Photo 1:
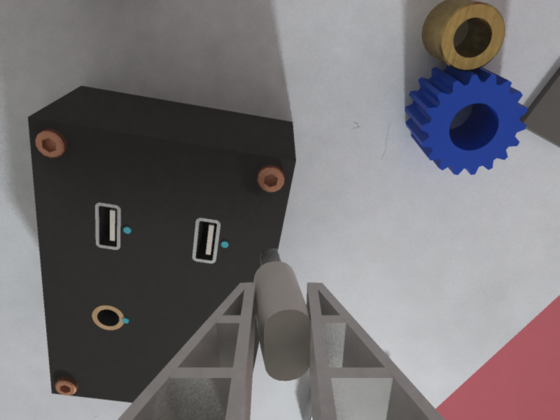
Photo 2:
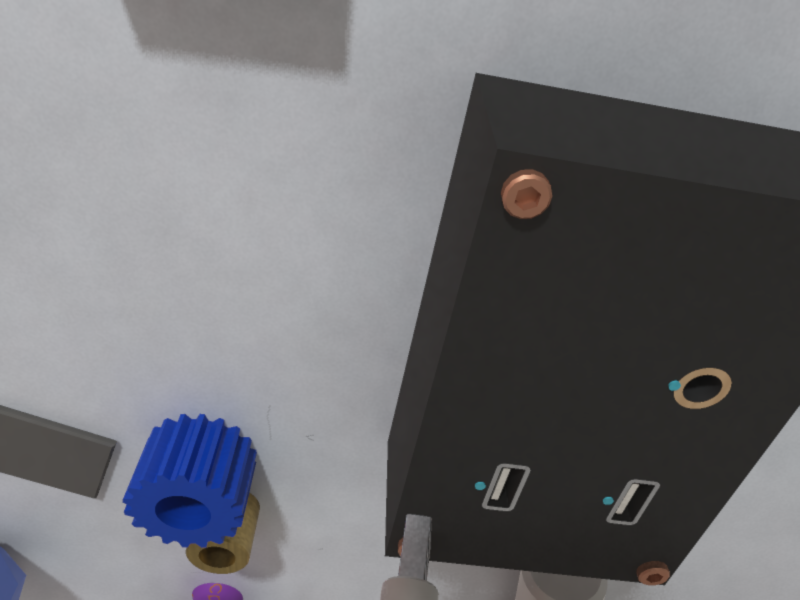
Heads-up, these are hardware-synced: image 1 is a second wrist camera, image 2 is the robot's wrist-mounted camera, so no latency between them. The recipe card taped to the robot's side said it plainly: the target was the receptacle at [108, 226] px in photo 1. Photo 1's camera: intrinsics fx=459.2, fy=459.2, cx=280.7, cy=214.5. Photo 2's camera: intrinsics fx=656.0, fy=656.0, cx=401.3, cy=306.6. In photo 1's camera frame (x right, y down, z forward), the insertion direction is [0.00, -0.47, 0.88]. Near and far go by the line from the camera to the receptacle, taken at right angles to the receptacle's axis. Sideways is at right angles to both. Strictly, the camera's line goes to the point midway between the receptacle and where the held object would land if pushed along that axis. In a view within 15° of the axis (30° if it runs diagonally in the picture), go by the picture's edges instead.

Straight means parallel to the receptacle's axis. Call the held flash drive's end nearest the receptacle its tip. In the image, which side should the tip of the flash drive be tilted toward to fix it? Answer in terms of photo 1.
Right
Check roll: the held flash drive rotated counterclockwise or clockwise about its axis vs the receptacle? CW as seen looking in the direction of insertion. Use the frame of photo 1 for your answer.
Counterclockwise
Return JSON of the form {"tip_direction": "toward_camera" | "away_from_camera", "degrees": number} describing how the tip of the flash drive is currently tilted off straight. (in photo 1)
{"tip_direction": "away_from_camera", "degrees": 10}
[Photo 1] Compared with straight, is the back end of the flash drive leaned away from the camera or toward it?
Toward the camera
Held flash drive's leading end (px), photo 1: (268, 269)
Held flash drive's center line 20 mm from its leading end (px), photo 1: (279, 311)
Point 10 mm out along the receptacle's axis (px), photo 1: (94, 246)
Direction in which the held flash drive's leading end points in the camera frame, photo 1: [-0.14, -0.34, 0.93]
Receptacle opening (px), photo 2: (632, 502)
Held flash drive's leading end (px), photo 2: (419, 530)
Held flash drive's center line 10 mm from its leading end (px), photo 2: (412, 584)
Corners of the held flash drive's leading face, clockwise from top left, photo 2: (406, 512), (432, 516), (430, 547), (407, 544)
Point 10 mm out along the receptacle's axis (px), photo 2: (647, 546)
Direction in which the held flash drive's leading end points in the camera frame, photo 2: [0.14, -0.69, 0.71]
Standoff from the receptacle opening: 11.1 mm
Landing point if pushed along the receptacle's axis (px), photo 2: (418, 481)
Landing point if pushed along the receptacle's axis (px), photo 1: (269, 246)
